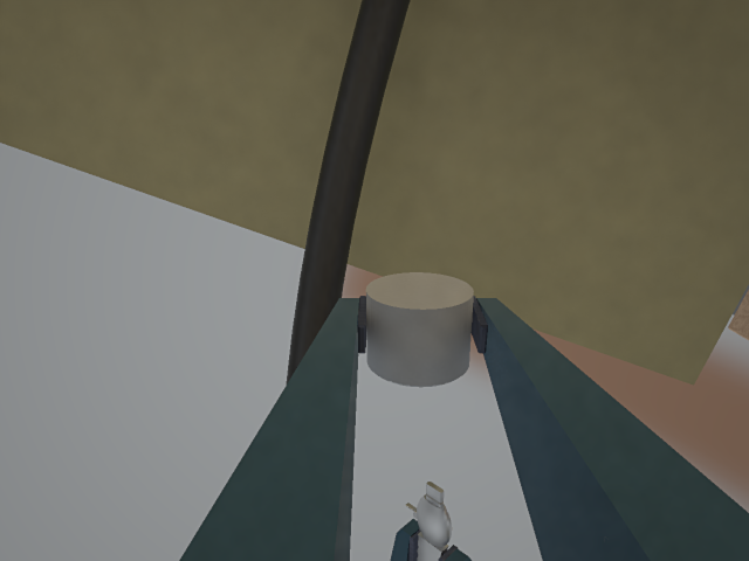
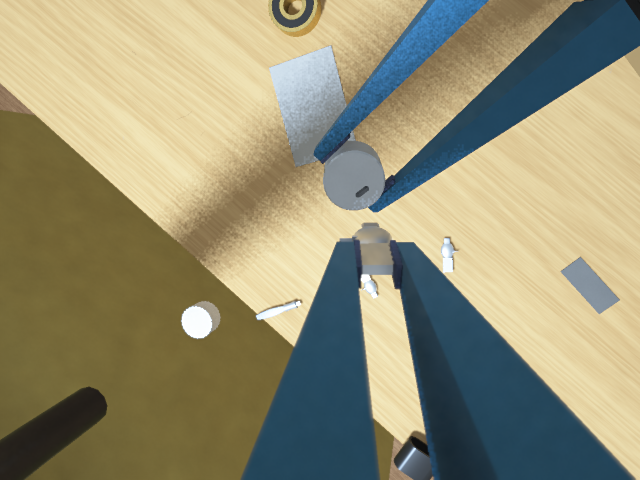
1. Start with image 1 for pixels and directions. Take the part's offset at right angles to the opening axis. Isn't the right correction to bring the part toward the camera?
No
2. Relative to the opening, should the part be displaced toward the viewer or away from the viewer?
Away from the viewer
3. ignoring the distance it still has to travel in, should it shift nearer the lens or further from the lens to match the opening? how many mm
further from the lens, 1.2 mm
